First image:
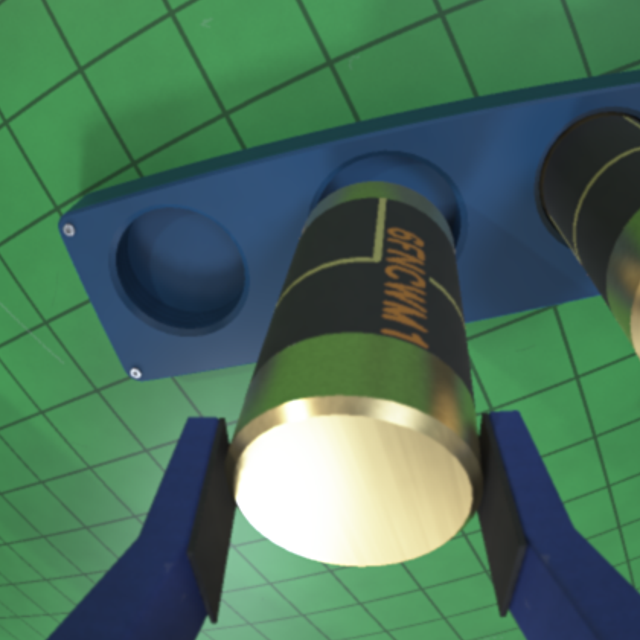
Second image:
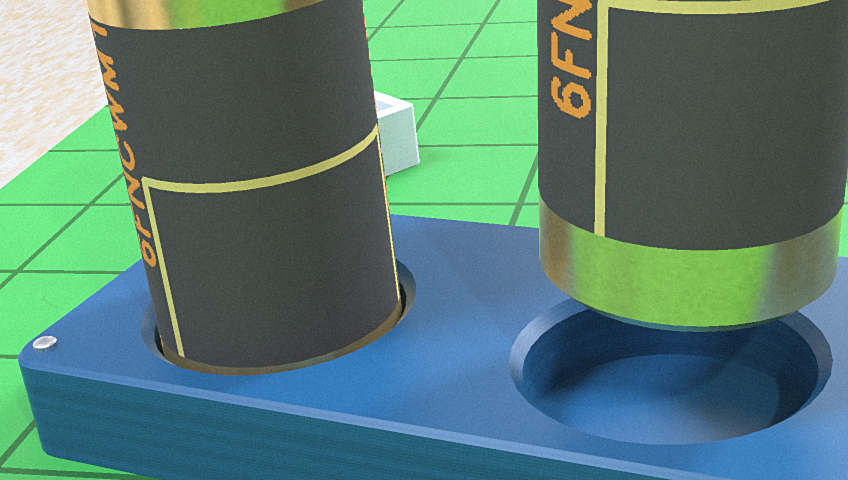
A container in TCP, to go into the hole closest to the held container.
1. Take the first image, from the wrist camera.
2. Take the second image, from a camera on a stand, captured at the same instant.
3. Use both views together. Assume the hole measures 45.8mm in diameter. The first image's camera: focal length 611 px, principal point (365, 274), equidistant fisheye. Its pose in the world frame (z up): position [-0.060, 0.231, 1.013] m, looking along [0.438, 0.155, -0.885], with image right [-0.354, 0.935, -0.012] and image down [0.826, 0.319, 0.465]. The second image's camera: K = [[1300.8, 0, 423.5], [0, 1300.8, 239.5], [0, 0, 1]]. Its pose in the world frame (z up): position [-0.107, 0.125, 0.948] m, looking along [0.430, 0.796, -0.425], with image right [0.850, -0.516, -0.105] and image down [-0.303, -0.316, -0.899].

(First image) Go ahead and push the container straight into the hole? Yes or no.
No. Swing the container's rear end 3° right, pivoting on its leading end. Move the container 3 mm right. Then push it straight in.

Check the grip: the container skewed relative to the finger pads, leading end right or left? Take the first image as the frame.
right
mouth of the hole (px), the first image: (387, 228)
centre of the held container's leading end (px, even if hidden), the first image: (376, 250)
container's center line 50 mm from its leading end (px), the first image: (366, 358)
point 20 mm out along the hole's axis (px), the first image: (389, 256)
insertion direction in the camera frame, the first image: [0.01, -0.46, 0.89]
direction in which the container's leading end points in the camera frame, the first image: [0.06, -0.49, 0.87]
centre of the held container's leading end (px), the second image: (684, 266)
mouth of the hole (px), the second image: (666, 353)
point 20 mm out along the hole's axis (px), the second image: (663, 239)
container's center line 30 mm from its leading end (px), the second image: (693, 75)
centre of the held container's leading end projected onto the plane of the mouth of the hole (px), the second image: (686, 359)
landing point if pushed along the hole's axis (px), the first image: (376, 228)

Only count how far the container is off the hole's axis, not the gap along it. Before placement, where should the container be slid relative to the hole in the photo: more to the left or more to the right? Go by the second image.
It should be slid more to the left.

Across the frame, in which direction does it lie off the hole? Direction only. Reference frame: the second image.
right
